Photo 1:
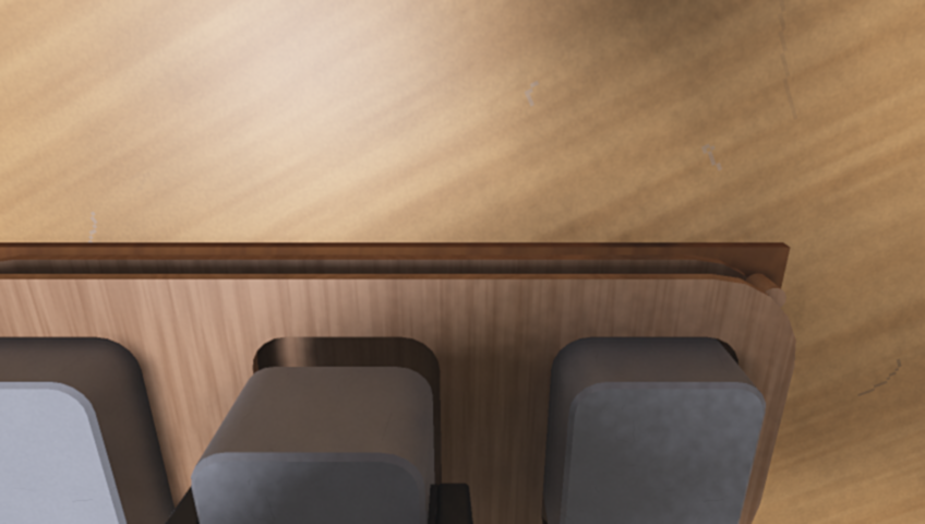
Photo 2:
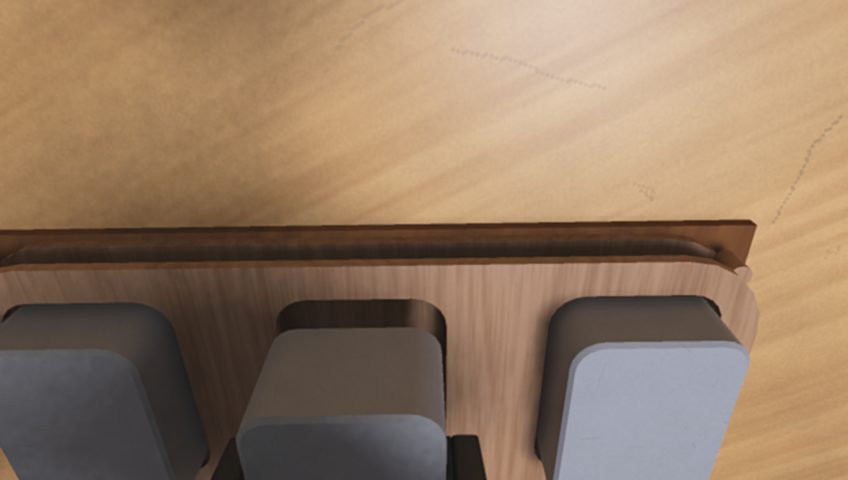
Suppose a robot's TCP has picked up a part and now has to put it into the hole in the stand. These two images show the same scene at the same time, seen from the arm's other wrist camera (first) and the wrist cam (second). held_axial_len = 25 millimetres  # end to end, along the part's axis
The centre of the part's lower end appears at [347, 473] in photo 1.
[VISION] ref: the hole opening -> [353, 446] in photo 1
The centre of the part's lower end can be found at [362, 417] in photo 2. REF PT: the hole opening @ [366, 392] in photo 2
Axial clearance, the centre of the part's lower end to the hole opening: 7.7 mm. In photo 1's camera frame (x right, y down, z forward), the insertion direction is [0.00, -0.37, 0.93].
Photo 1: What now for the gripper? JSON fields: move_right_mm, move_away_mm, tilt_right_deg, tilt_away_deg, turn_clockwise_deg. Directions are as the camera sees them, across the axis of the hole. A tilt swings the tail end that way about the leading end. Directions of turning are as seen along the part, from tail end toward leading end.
{"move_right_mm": -0.2, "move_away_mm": -0.1, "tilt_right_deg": 0, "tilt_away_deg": 0, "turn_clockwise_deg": 0}
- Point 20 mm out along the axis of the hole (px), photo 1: [333, 521]
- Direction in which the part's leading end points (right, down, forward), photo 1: [0.00, -0.38, 0.93]
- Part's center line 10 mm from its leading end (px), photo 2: [358, 454]
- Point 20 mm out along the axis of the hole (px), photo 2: [357, 464]
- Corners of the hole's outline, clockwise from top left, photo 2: [270, 300], [447, 298], [445, 468], [301, 470]
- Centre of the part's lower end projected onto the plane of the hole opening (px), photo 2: [366, 392]
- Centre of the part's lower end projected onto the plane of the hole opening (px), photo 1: [354, 447]
